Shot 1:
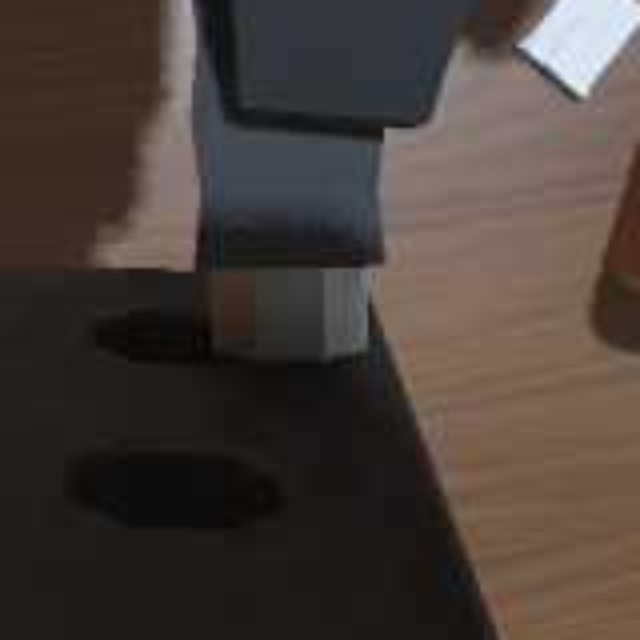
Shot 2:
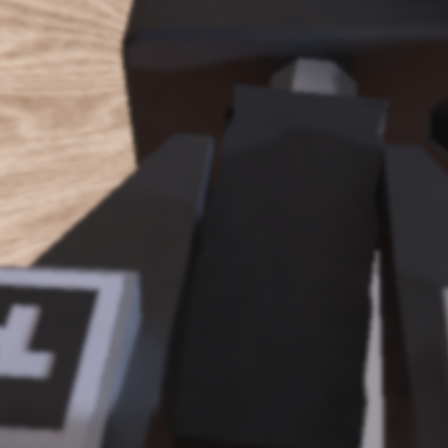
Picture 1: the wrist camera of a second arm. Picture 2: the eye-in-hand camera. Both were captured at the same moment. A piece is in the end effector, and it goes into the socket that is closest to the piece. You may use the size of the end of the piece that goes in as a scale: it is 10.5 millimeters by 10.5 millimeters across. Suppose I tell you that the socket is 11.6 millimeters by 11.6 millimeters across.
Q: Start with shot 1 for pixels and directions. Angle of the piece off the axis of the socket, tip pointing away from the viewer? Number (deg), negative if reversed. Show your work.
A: Tip at [289, 344]
10 mm back along its center line: [287, 199]
If it were straight, that would be at [297, 201]
The difference has a component of 3.6 px away from the viewer
At about 3.45 px/mm, that's 3.6 / 3.45 = 1.0 mm
Its tail end leans asin(1.0 / 10) = 6° that way, so its tip points toward the viewer
Final answer: -6

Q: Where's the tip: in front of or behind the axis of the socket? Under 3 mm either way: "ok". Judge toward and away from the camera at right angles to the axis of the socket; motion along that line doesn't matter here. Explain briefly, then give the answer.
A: Shot 1: tip at [289, 344], socket at [180, 335]
Shot 2: tip at [314, 90], socket at [271, 128]
Let g be the gap along the axis, d the offset away from shot 1's camera, and s the offset to the right in shot 1
s ≈ 7.6 mm
In shot 1 it looks -0.3 mm out along the axis: 0.95 g + 0.31 d - 0.01 s = -0.3
In shot 2 it looks 5.1 mm across the axis (right is positive): -1.0 d - 0.02 s = 5.1
Solving: g = 1.5 mm, d = -5.3 mm
Final answer: In front

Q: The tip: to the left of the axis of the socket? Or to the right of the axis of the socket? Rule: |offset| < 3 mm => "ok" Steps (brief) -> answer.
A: Tip at [289, 344], socket at [180, 335]
Gap along the axis ≈ 1.4 mm
Pushed straight in, it lands at [288, 364]
Its miss has a component of 108.6 px to the right
Scale that way ≈ 14.28 px/mm
Offset = 108.6 / 14.28 = 7.6 mm
Final answer: Right

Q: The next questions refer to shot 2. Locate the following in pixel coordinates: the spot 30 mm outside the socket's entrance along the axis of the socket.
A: [263, 319]

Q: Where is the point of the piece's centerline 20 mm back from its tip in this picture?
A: [295, 215]

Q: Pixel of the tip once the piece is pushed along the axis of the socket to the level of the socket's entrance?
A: [314, 83]
